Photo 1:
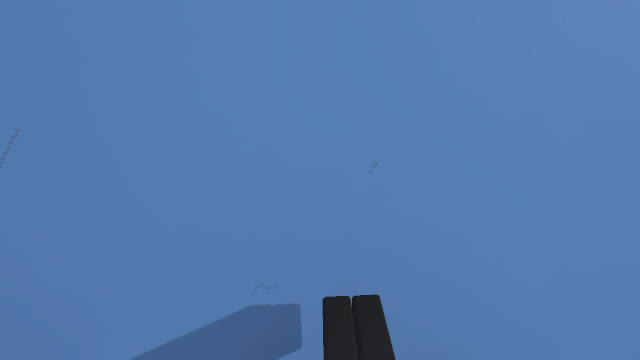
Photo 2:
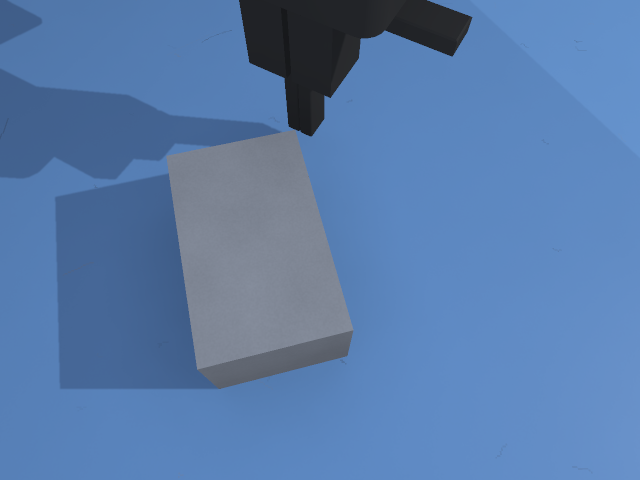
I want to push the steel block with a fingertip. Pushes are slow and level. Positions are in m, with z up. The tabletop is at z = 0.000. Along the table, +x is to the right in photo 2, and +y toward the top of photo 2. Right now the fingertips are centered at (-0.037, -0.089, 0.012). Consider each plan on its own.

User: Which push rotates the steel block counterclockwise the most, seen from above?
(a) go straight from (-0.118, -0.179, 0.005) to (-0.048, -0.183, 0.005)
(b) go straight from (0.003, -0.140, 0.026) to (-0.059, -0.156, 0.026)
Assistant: (a)

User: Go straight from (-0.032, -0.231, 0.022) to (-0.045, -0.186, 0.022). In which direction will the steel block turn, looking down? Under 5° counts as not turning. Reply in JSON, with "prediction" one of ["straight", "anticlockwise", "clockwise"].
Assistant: {"prediction": "straight"}

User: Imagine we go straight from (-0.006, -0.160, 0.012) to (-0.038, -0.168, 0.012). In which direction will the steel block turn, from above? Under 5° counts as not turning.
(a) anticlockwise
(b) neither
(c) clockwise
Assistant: c

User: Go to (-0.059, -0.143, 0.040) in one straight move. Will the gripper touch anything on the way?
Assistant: Yes

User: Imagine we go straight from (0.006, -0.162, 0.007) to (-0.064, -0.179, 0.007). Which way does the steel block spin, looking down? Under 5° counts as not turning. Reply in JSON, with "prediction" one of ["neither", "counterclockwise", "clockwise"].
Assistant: {"prediction": "clockwise"}

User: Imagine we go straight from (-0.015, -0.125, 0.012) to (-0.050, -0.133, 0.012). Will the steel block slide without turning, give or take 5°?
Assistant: No.
